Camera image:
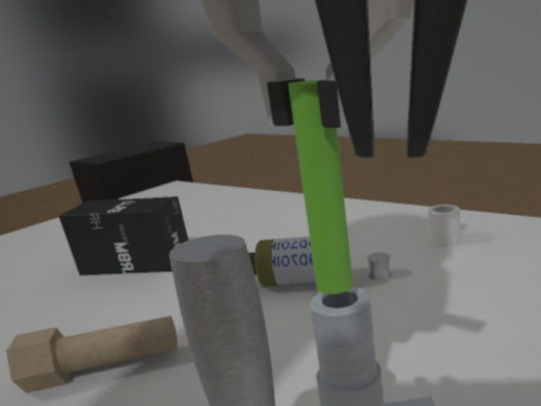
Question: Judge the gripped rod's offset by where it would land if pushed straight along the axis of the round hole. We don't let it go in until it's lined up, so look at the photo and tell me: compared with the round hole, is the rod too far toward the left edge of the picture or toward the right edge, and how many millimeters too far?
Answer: Toward the left edge, 1.4 mm
